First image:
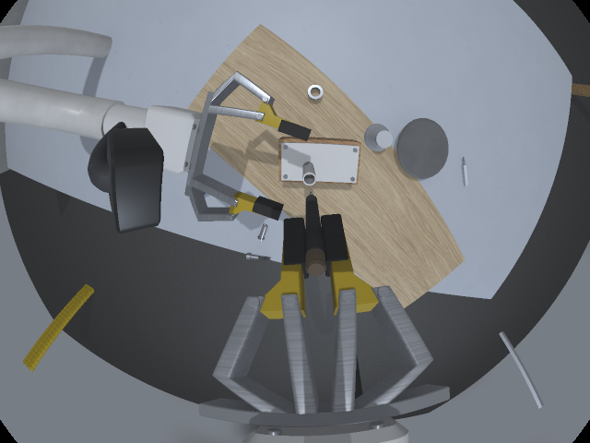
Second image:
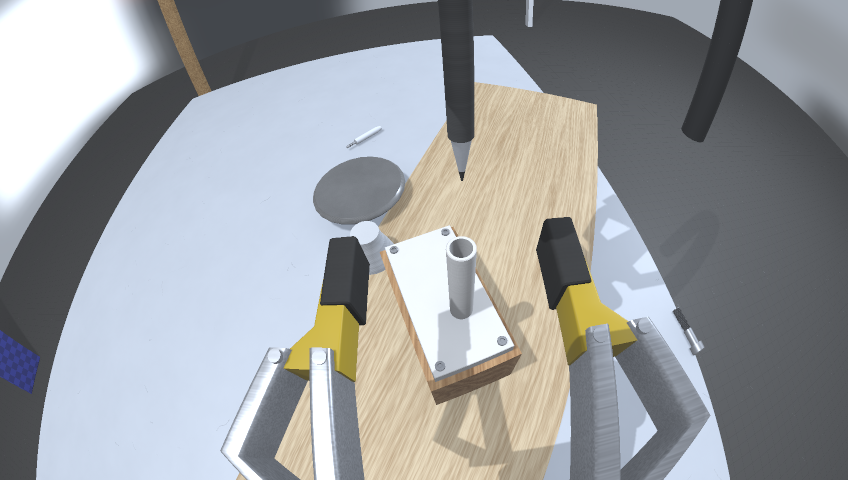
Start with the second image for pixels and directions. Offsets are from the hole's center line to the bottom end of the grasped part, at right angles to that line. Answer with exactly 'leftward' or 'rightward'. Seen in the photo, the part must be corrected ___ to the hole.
leftward
